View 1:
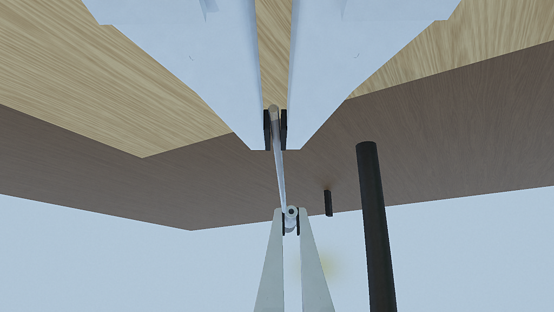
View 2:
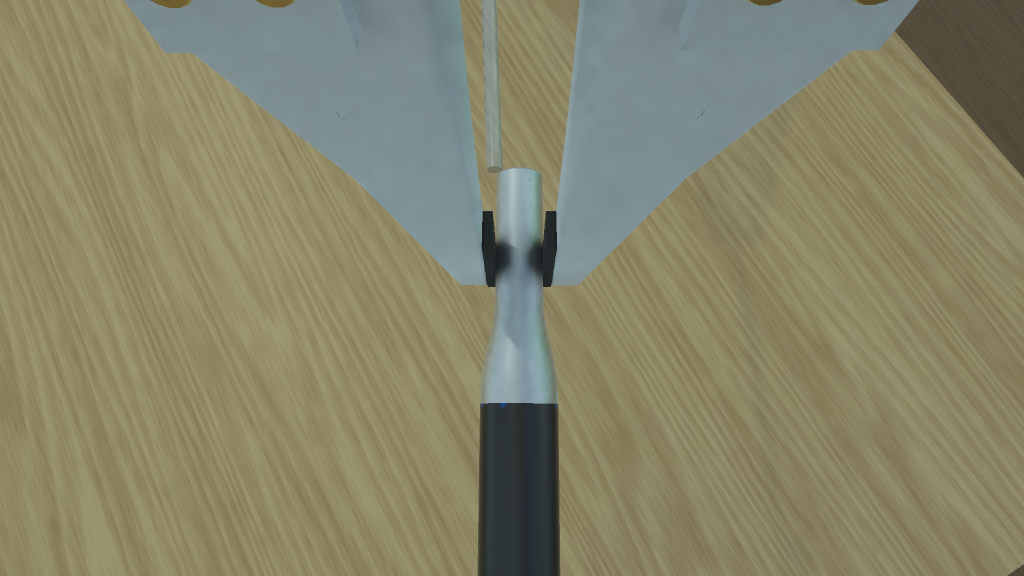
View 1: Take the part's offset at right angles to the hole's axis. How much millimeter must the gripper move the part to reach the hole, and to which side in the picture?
6.0 mm to the right
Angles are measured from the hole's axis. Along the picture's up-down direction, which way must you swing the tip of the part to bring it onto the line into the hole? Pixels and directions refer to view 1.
Upward
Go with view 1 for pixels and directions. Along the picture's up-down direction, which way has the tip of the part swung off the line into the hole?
Downward
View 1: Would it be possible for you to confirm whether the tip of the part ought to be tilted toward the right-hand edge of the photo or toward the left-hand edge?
It ought to be tilted toward the left-hand edge.
